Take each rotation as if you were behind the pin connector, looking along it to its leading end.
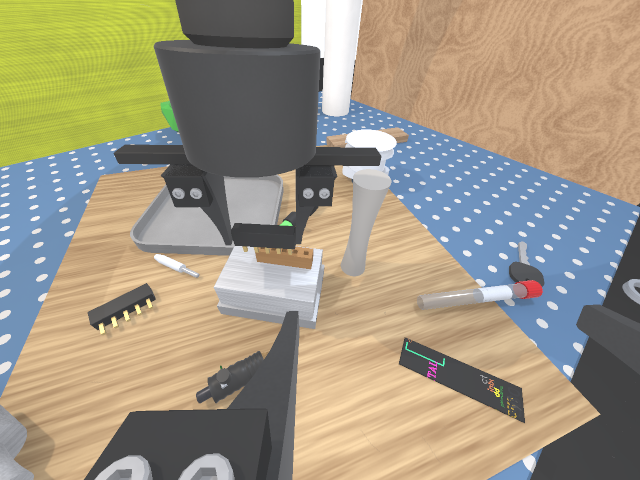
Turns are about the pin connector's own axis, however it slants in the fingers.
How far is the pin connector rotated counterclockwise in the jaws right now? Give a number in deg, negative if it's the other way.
-9

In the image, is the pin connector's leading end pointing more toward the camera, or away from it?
away

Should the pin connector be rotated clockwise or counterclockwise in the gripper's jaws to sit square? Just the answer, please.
counterclockwise
